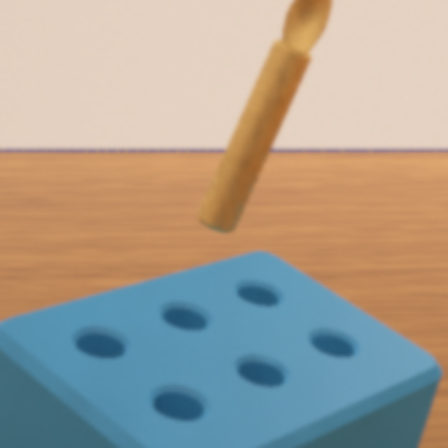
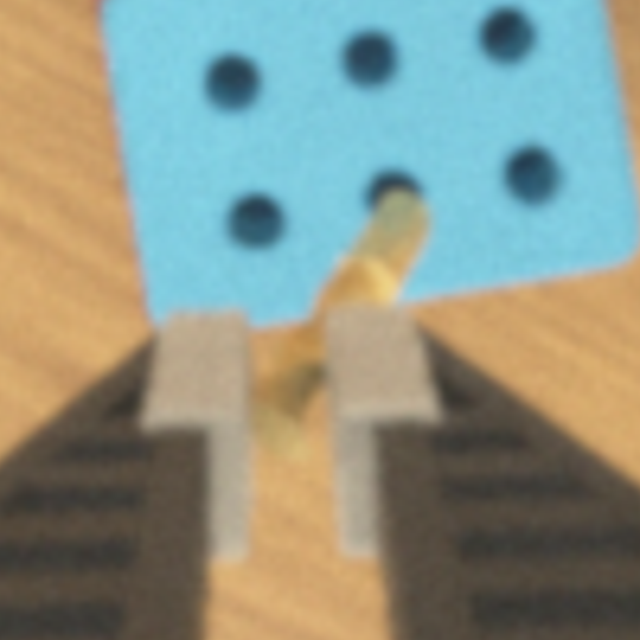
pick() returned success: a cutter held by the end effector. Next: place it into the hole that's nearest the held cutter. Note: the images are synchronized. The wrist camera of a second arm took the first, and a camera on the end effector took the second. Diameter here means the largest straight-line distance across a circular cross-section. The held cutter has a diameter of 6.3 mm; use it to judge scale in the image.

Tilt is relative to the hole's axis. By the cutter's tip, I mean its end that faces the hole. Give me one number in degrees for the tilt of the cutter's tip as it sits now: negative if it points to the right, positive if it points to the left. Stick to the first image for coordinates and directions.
+10°

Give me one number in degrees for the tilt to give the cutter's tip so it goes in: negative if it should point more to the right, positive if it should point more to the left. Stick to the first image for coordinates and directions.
-10°

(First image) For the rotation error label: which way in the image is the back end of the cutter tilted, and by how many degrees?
Right, 10°

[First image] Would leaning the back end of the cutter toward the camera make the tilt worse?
No

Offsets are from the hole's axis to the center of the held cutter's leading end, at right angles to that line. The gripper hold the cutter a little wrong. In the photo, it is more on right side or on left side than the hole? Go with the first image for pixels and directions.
Right side

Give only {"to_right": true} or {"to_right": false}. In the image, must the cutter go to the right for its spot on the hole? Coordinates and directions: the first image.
{"to_right": false}

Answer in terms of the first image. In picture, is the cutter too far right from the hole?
Yes
